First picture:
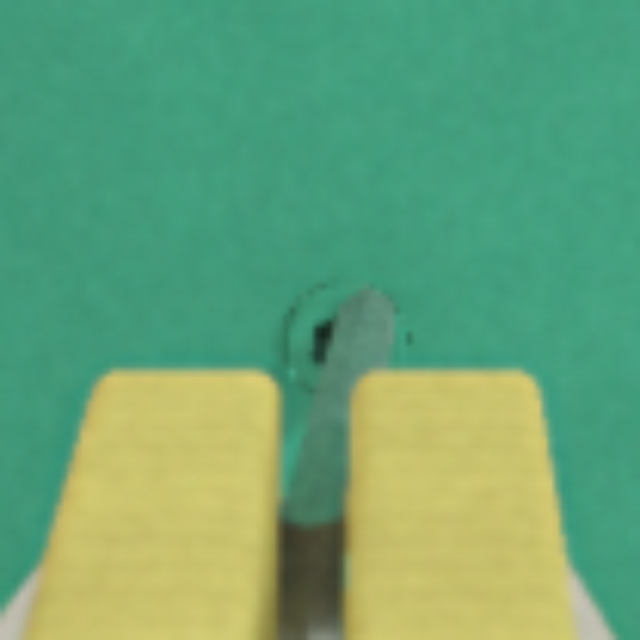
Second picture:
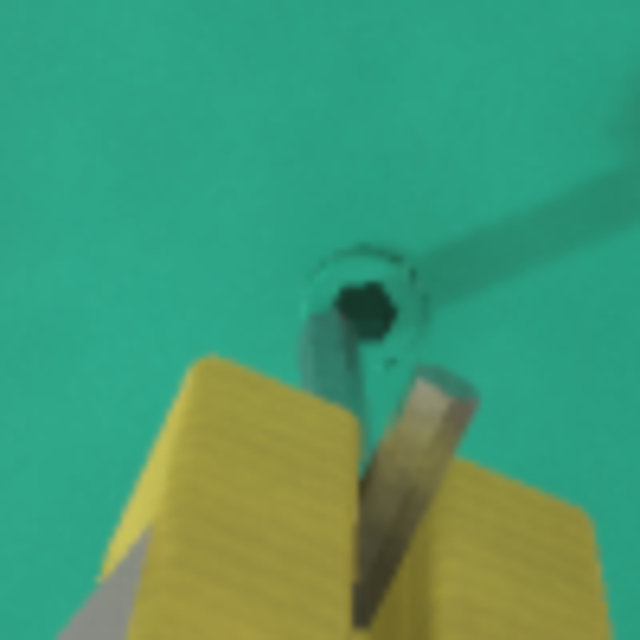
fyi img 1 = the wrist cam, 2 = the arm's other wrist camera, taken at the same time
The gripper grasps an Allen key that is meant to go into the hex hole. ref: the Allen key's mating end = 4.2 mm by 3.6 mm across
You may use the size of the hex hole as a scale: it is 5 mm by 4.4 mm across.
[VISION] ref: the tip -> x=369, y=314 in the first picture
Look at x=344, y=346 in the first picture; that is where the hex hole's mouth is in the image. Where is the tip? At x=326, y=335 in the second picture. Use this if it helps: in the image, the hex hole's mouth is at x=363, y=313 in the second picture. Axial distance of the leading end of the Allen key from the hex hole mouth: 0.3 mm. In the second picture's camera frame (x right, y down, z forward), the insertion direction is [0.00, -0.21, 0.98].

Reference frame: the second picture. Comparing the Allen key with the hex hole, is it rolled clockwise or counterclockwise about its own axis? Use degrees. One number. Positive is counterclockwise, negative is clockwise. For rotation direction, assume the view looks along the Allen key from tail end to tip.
+5
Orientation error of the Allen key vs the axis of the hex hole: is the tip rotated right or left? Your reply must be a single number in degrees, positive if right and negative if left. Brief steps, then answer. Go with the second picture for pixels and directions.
Tip at x=326, y=335
30 mm back along its center line: x=348, y=531
If it were straight, that would be at x=308, y=514
The difference has a component of 41.1 px right
At about 17.53 px/mm, that's 41.1 / 17.53 = 2.3 mm
Its tail end leans asin(2.3 / 30) = 4° that way, so its tip points left
=> -4
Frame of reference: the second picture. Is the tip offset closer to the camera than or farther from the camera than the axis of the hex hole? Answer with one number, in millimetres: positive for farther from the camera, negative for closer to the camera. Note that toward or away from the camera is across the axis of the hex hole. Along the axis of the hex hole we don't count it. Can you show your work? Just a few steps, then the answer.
The second picture: tip at x=326, y=335, hex hole at x=363, y=313
The first picture: tip at x=369, y=314, hex hole at x=344, y=346
Let g be the gap along the axis, d the offset away from the second picture's camera, and s the offset to the right in the second picture
s ≈ -2.4 mm
In the second picture it looks 1.6 mm out along the axis: 0.33 g + 0.94 d + 0.02 s = 1.6
In the first picture it looks -2.2 mm out along the axis: 0.36 g - 0.87 d + 0.34 s = -2.2
Solving: g = 0.2 mm, d = 1.7 mm
=> +1.7
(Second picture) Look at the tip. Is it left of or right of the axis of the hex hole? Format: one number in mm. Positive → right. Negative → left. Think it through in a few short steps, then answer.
Tip at x=326, y=335, hex hole at x=363, y=313
Gap along the axis ≈ 0.3 mm
Pushed straight in, it lands at x=327, y=333
Its miss has a component of 34.3 px left
Scale that way ≈ 14.54 px/mm
Offset = 34.3 / 14.54 = 2.4 mm
=> -2.4
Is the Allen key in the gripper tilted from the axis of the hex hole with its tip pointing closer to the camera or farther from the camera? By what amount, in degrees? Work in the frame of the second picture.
closer, 2°
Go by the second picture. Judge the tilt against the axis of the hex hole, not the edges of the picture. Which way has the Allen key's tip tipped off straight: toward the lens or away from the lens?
Toward the lens, by 2°.
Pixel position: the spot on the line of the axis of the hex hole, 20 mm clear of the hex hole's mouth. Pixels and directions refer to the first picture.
x=340, y=466
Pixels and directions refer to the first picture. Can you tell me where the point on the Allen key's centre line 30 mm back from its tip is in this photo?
x=322, y=500
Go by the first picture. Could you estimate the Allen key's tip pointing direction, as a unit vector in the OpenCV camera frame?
[0.08, -0.21, 0.97]
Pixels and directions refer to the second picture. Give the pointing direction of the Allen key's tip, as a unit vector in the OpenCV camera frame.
[-0.08, -0.25, 0.97]
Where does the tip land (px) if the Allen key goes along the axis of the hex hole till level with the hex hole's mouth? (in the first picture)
x=369, y=313
